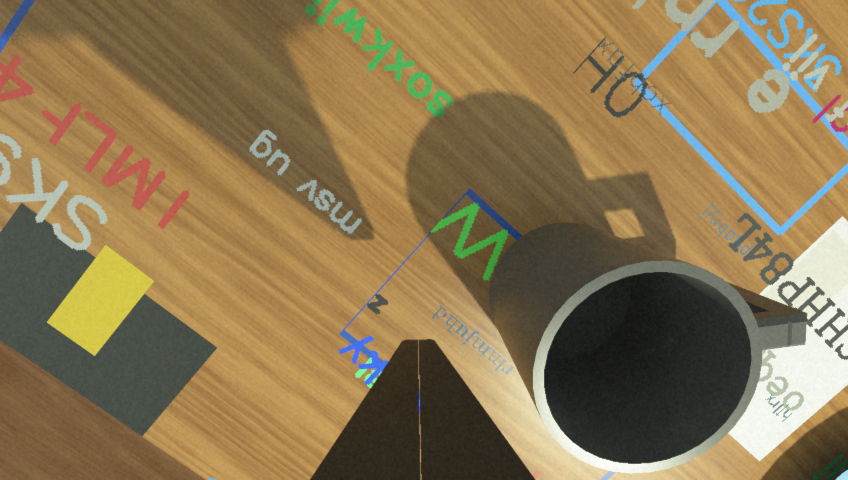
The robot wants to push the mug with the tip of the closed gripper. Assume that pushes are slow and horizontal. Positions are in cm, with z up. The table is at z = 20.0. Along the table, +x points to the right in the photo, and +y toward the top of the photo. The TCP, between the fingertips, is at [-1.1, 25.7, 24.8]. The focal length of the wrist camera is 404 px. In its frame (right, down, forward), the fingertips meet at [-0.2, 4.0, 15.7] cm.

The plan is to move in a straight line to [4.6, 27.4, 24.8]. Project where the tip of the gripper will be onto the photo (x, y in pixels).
[566, 300]

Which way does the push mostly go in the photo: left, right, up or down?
right

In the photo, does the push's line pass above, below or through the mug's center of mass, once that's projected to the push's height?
Above it

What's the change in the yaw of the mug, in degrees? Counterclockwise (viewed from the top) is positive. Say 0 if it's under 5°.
-13

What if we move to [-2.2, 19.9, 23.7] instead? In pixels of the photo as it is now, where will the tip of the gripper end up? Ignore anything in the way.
[392, 455]

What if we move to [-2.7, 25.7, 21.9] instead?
[382, 315]
